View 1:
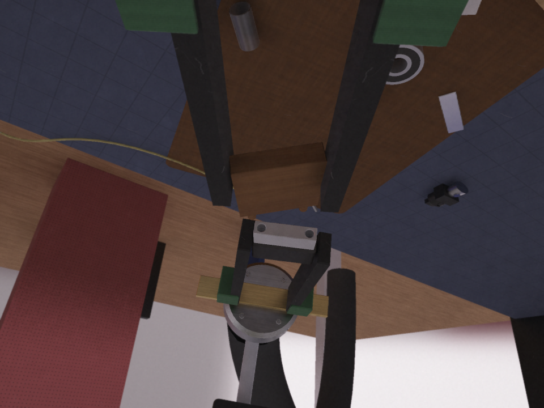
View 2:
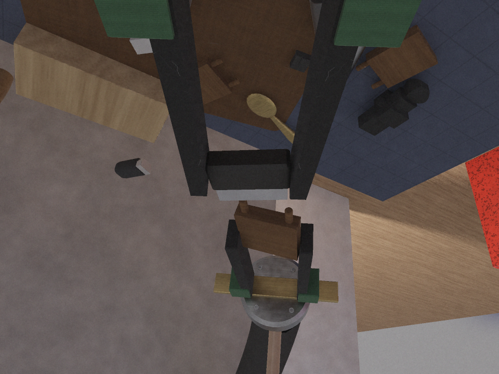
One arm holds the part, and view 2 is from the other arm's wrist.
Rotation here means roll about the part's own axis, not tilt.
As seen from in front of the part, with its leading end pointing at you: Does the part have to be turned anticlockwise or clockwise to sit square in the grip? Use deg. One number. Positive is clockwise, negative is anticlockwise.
-12
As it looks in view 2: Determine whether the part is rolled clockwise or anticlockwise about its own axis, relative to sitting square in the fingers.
Clockwise
